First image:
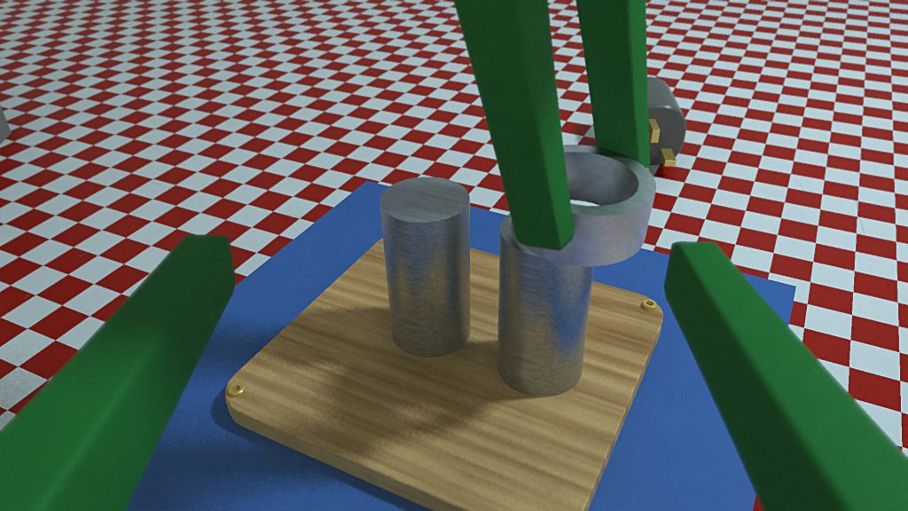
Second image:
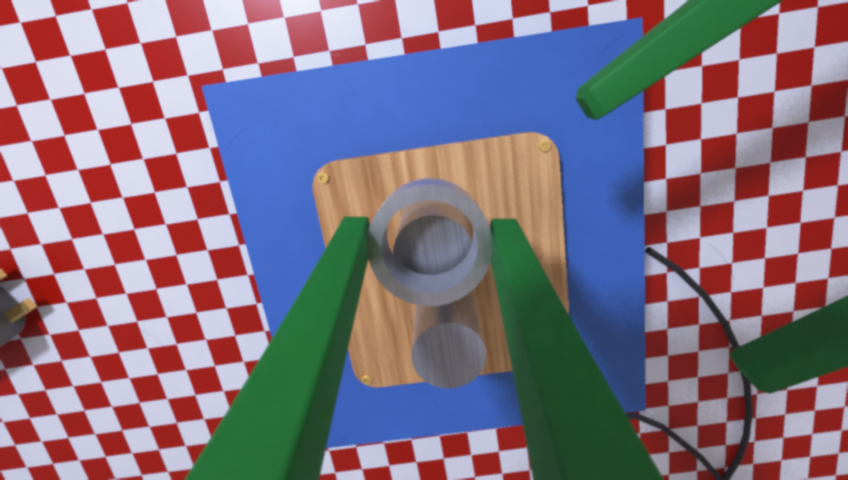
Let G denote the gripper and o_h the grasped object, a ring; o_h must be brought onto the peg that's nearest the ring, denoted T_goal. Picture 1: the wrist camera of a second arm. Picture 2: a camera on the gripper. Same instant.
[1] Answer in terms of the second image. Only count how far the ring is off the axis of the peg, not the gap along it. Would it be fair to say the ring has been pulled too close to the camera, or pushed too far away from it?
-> pulled

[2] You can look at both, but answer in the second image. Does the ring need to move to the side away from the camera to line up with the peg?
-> Yes

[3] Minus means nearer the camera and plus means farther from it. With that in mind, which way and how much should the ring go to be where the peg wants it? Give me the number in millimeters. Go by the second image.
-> +7 mm

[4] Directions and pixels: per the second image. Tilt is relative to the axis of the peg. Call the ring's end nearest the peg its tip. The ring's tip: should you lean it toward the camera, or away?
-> toward

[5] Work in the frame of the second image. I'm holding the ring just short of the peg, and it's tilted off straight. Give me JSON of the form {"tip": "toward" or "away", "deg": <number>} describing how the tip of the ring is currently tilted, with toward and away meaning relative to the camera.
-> {"tip": "away", "deg": 3}

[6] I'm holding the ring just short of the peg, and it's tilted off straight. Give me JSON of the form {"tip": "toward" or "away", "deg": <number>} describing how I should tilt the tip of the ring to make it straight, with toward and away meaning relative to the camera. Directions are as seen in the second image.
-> {"tip": "toward", "deg": 3}

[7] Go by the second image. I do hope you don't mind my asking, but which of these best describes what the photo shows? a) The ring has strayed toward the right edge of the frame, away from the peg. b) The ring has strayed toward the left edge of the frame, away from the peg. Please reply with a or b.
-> b

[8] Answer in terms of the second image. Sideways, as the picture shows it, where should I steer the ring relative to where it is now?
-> Further right
